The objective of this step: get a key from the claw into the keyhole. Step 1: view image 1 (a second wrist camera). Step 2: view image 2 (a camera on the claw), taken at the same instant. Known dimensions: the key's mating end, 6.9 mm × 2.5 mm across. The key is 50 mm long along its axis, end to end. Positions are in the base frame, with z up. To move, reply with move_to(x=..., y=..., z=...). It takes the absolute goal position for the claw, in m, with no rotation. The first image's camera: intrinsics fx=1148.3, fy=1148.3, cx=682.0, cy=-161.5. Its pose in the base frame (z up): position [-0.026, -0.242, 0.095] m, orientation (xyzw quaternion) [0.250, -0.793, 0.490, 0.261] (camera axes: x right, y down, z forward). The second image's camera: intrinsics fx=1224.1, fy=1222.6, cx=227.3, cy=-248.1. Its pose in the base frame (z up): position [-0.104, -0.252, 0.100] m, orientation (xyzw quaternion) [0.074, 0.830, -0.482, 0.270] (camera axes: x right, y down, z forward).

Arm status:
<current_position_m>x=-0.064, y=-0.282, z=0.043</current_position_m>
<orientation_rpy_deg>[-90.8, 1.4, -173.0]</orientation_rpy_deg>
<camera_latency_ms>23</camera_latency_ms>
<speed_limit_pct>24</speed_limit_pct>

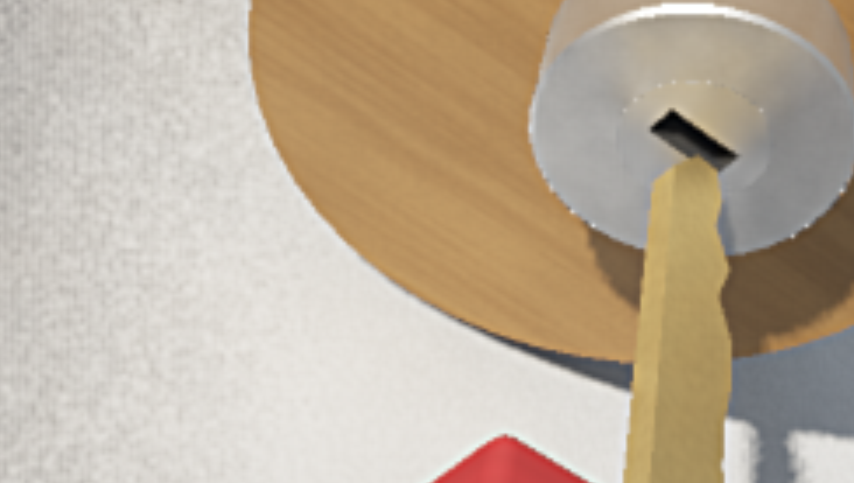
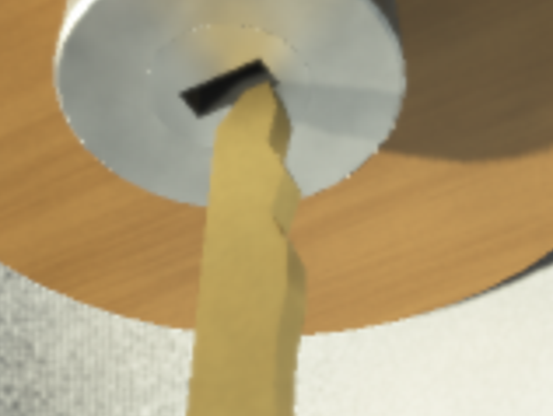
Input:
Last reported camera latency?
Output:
23 ms
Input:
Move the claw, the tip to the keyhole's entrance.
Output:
move_to(x=-0.062, y=-0.282, z=0.045)
